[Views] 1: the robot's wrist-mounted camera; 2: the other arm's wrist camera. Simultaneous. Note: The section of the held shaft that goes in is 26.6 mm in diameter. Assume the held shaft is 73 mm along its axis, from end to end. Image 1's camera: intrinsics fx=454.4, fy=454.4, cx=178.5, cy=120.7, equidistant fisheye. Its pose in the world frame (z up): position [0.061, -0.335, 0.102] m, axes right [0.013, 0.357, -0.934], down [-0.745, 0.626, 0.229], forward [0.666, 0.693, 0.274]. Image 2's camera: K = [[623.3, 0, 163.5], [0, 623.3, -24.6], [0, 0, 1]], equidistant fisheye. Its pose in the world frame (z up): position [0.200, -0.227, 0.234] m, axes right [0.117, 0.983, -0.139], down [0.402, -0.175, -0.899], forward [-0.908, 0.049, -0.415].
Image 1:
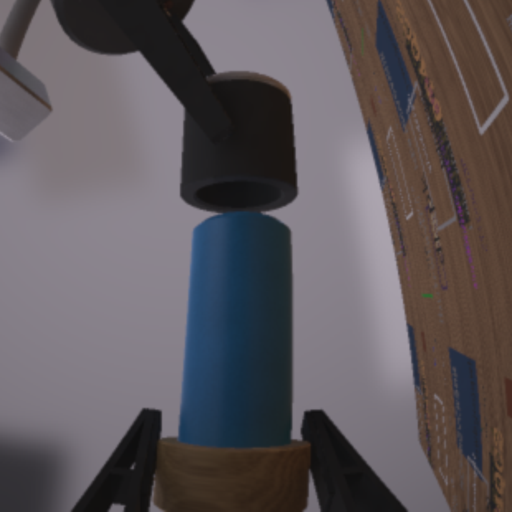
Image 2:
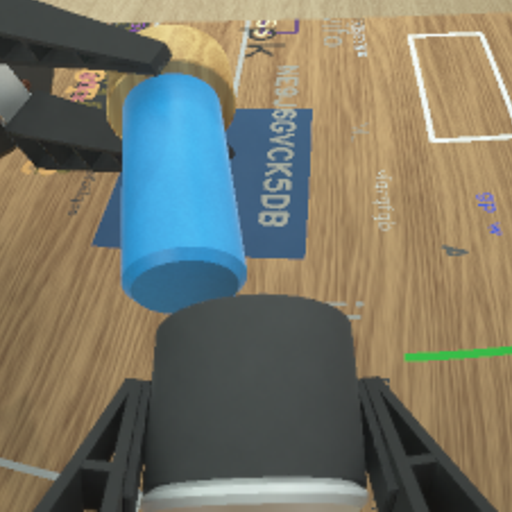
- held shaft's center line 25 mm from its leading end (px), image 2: (178,199)
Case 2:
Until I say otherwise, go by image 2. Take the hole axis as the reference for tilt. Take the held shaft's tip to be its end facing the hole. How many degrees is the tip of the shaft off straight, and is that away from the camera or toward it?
2°, toward the camera
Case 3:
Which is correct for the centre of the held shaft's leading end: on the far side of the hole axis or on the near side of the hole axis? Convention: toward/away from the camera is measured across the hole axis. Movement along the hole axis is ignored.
far side
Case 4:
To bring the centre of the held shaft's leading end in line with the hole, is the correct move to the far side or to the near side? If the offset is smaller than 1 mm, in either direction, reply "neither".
near side
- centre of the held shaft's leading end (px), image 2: (185,289)
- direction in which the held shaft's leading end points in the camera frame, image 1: [0.07, -0.82, 0.57]
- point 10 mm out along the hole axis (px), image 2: (252,293)
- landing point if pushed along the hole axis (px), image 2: (181,348)
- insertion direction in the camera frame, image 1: [0.05, -0.88, 0.48]
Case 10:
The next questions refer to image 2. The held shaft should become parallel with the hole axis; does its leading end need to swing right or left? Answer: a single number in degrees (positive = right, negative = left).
-6
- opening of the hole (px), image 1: (238,197)
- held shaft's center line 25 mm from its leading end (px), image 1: (240,319)
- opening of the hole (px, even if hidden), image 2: (253,337)
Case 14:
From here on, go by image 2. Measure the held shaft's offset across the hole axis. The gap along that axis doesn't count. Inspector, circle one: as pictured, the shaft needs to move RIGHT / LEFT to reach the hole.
Right
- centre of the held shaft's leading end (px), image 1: (241,228)
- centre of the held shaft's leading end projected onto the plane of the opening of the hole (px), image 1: (241,180)
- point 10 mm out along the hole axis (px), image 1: (238,228)
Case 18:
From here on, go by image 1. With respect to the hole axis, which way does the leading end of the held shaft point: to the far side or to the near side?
far side
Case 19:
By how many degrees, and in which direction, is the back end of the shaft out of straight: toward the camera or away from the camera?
7°, toward the camera
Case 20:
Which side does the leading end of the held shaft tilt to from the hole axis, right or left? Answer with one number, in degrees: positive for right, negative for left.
0
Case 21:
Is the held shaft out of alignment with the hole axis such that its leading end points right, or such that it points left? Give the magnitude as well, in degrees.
0 degrees
